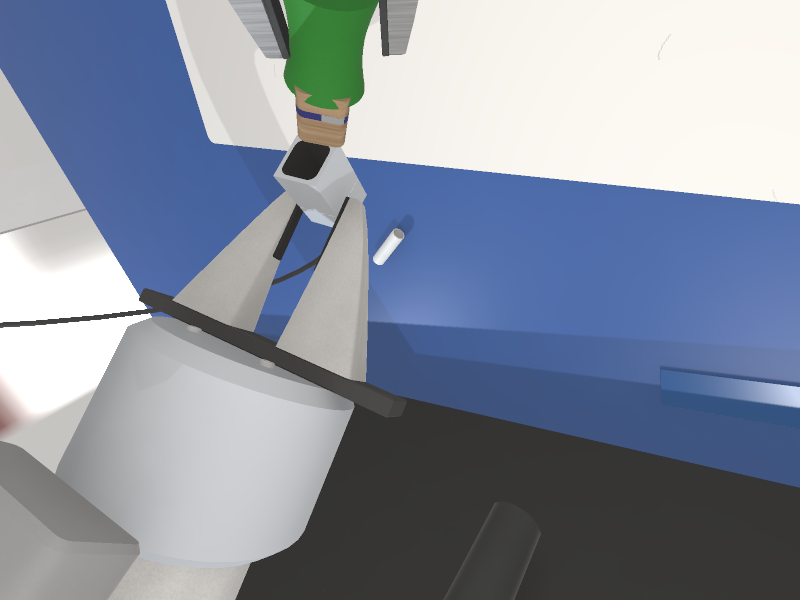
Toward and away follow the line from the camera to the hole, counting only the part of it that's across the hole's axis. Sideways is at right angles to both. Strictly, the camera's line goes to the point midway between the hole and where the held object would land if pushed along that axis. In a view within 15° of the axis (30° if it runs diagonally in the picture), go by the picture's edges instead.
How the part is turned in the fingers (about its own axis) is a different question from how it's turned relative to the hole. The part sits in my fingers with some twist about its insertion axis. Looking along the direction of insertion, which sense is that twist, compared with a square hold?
Clockwise
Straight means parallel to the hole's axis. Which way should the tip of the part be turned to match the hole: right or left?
Right
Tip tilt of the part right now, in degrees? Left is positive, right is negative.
+17°
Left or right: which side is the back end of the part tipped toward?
Right
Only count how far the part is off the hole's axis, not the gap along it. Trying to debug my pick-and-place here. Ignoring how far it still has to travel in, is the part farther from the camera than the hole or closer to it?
Closer
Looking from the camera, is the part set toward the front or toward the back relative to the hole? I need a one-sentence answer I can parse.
It is set toward the front.
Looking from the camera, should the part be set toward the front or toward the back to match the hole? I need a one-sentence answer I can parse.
It should be set toward the back.
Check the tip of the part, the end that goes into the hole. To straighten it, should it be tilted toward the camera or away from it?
Toward the camera
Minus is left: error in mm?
10.7 mm
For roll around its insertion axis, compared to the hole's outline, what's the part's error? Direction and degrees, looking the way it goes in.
Counterclockwise 19°
